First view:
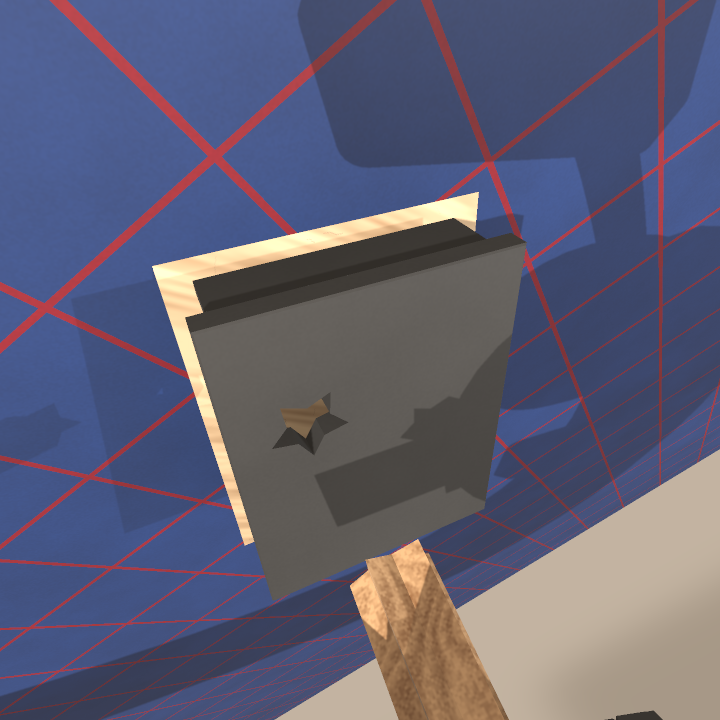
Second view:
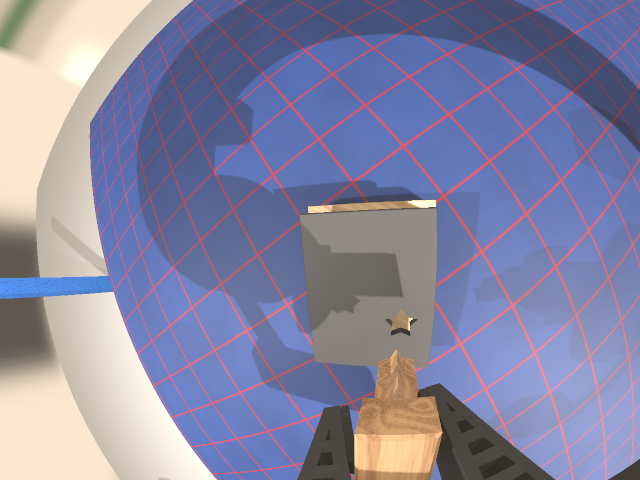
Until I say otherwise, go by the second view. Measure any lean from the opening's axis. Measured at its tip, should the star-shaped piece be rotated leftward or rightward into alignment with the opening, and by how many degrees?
Rightward, 3°
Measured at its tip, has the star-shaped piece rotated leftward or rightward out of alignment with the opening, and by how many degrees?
Leftward, 3°
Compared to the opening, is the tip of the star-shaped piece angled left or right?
Left.
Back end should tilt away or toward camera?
away
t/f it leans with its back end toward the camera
true
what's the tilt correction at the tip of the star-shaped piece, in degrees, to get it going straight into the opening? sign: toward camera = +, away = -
+10°
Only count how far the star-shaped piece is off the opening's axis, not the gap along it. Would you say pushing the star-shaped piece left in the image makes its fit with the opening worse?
Yes
